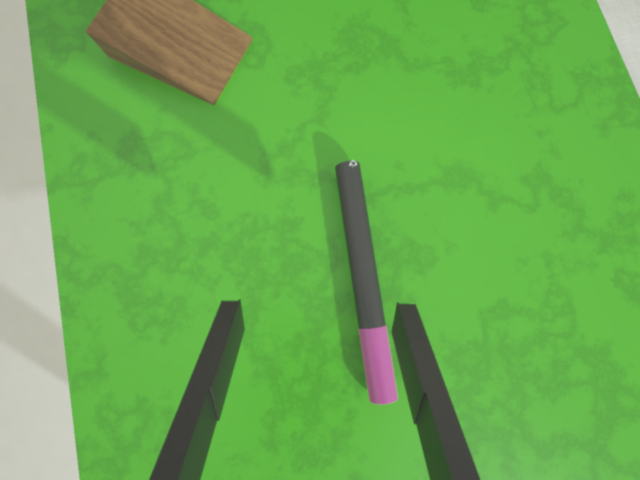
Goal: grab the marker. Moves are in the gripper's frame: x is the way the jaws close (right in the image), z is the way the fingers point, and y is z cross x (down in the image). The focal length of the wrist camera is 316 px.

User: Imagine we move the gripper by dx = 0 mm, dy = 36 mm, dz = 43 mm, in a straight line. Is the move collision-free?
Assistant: No

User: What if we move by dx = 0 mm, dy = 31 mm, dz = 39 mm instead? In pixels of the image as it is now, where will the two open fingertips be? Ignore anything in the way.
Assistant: (263, 305) and (373, 307)

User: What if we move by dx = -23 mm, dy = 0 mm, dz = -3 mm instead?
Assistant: (186, 317) and (340, 320)

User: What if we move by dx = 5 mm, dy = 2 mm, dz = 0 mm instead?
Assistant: (254, 317) and (403, 320)
